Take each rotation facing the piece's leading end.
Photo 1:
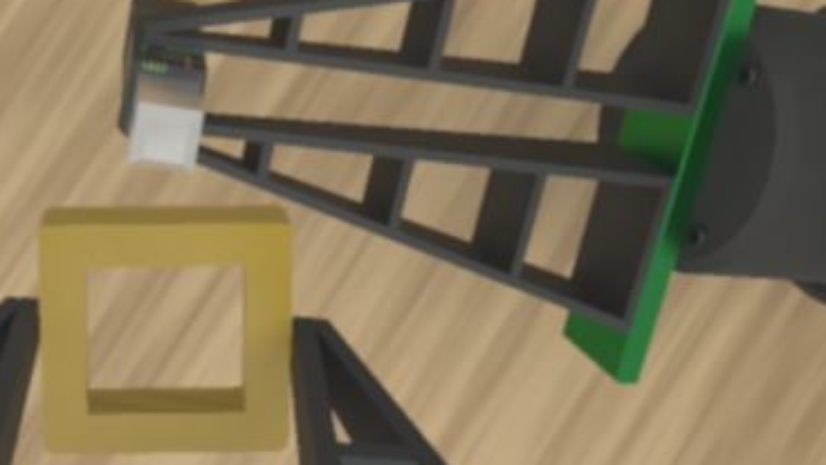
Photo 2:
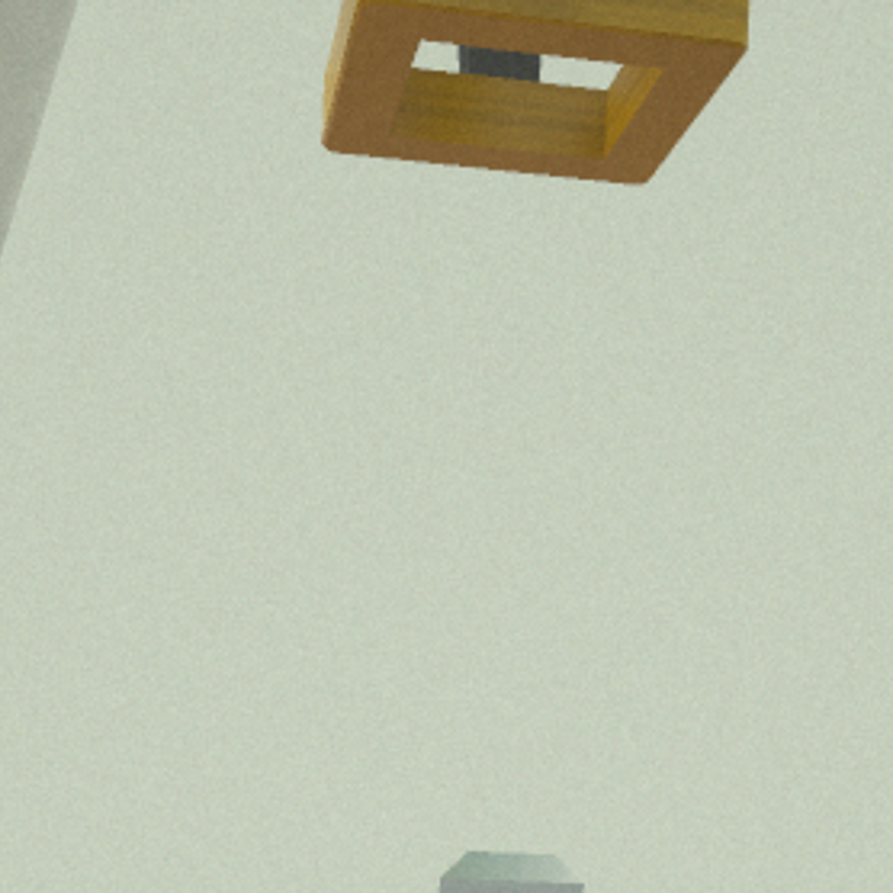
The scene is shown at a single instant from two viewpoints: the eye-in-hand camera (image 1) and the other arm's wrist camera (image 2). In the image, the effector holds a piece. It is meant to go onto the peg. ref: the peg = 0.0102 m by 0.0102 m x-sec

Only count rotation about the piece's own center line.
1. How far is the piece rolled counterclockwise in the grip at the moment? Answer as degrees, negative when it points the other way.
-4
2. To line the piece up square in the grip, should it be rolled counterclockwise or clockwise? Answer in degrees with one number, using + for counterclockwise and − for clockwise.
+4
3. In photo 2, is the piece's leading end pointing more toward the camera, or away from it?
Toward
